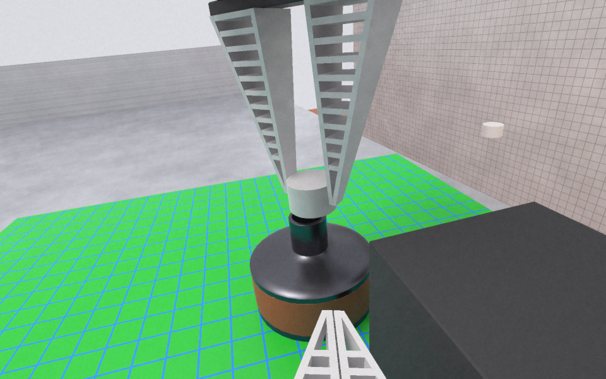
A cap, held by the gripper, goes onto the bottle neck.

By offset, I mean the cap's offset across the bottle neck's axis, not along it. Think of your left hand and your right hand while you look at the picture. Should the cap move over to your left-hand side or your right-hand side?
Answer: It should move over to the left-hand side.
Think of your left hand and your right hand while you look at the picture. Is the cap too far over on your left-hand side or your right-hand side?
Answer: It's too far over on the right-hand side.
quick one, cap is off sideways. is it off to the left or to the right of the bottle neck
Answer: to the right
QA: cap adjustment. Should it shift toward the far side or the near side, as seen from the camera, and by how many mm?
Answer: Far side, 3.1 mm
